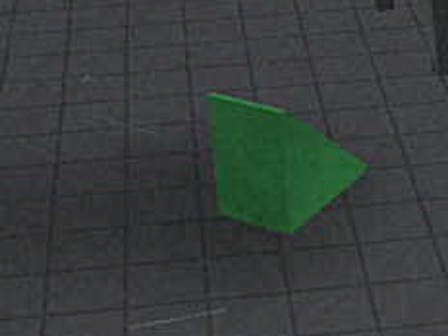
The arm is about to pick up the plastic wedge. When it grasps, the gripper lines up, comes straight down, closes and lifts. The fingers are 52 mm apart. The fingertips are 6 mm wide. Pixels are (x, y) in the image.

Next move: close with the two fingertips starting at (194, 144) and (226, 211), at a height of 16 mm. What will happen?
It slips out as the fingers close.
